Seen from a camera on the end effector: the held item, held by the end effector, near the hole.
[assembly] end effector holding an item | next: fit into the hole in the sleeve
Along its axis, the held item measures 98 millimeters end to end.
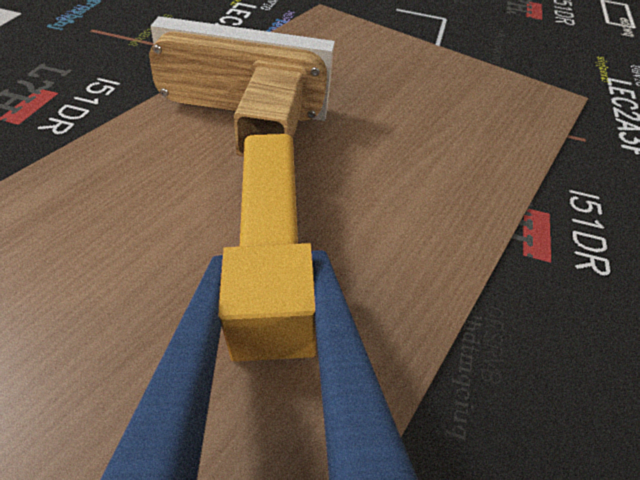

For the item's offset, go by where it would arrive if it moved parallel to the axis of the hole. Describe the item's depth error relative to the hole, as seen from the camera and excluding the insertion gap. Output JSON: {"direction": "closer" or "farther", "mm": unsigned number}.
{"direction": "farther", "mm": 1.3}
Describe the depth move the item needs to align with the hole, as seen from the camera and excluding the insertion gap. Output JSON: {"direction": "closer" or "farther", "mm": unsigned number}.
{"direction": "closer", "mm": 1.3}
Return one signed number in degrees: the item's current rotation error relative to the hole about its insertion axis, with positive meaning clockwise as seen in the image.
-4.1
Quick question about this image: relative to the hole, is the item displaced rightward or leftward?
It's displaced rightward.
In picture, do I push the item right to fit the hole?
No
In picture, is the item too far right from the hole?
Yes
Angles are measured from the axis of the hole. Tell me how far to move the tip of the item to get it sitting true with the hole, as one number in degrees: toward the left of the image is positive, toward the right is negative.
-12.2°
